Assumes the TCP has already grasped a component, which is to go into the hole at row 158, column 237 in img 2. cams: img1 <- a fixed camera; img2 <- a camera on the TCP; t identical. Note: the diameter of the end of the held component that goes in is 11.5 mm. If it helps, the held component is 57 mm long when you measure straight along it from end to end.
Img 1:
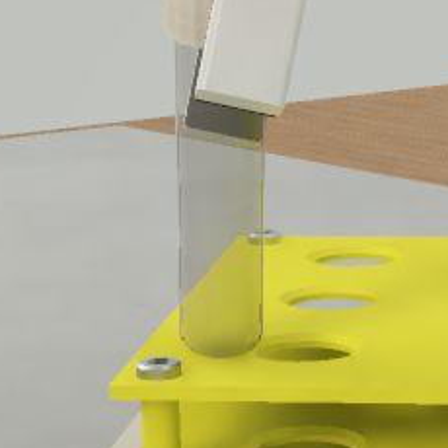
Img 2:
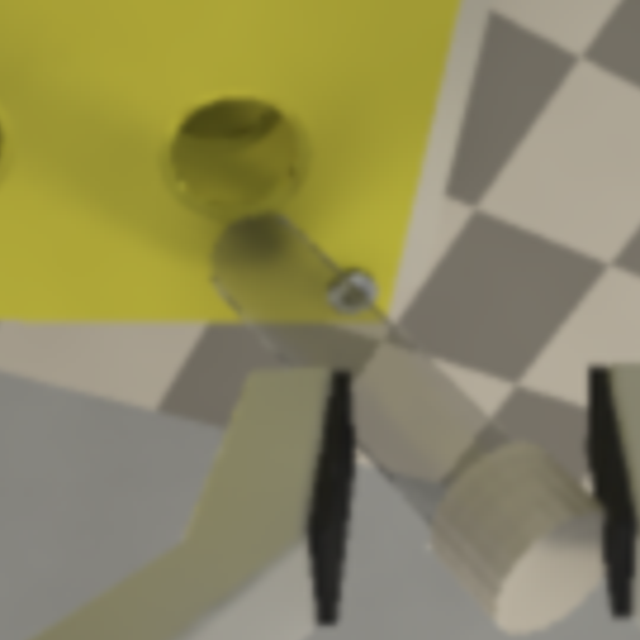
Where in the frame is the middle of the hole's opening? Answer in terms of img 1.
(304, 346)
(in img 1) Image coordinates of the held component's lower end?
(221, 337)
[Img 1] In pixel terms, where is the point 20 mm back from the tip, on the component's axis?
(220, 211)
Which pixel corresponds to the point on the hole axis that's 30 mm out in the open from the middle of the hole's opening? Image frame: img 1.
(299, 132)
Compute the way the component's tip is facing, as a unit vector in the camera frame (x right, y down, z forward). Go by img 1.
[-0.05, 0.85, 0.52]
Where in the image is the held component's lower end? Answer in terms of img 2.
(251, 253)
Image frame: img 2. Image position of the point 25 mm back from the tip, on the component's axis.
(369, 375)
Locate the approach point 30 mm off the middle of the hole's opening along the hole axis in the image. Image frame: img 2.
(286, 335)
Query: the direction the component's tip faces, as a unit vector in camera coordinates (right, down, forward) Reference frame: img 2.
[-0.60, -0.58, 0.55]
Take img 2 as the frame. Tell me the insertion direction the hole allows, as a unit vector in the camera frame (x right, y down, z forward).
[-0.30, -0.69, 0.66]
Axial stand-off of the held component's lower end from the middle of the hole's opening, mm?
1.9 mm
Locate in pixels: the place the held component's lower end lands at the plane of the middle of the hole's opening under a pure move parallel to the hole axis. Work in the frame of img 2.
(249, 244)
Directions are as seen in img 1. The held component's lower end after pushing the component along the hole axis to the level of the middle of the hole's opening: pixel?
(221, 350)
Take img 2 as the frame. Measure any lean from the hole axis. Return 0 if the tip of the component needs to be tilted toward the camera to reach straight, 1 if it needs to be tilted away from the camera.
1
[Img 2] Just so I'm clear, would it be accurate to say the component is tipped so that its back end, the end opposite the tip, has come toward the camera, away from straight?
No
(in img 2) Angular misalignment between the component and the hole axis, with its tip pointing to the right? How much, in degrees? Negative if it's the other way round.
-19.4
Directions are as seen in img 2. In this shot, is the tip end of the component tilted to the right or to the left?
It's tilted to the left.
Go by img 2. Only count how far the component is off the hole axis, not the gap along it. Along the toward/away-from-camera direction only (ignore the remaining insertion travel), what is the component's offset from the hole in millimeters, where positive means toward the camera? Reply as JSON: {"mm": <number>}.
{"mm": -11.4}
